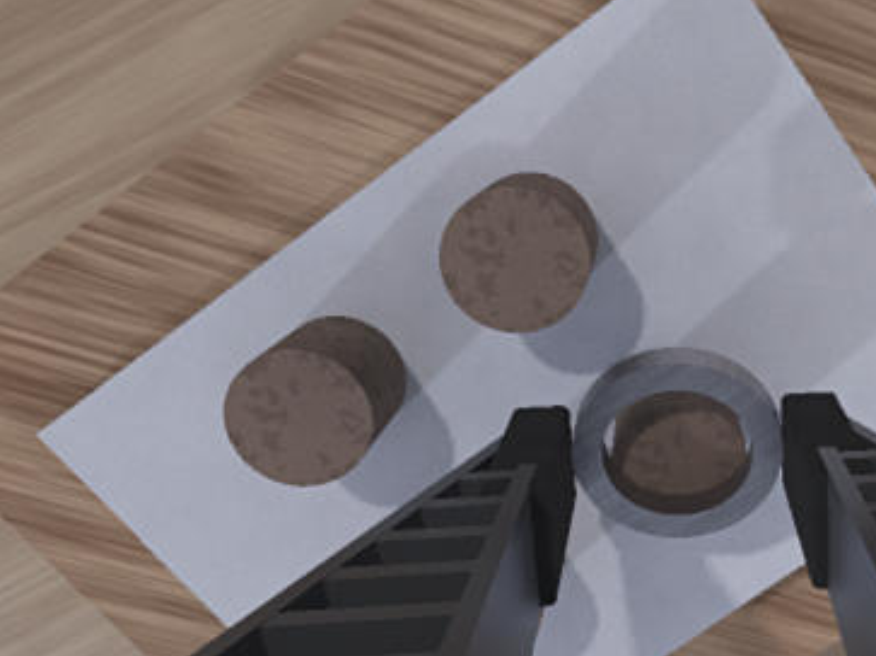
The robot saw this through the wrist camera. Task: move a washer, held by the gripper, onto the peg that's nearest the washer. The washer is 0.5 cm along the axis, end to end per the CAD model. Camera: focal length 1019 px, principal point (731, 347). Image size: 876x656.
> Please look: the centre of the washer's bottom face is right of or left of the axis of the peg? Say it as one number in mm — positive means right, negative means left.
0.0
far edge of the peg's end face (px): (683, 533)
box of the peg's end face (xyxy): [609, 404, 749, 534]

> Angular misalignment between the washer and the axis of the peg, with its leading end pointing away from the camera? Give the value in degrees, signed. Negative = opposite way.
-14

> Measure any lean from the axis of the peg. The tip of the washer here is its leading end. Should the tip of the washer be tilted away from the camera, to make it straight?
Yes

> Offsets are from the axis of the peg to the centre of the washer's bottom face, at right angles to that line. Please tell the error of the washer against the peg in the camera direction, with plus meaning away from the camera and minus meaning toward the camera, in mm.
-7.4 mm

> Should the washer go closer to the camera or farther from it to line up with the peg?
Farther
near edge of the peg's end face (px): (676, 404)
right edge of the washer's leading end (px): (780, 432)
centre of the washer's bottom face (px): (678, 435)
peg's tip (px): (679, 470)
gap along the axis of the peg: 3.9 mm

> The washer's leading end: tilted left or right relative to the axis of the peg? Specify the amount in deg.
right, 2°

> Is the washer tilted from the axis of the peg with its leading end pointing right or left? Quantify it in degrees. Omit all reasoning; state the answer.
right, 2°
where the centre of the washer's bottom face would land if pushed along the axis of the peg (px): (677, 427)
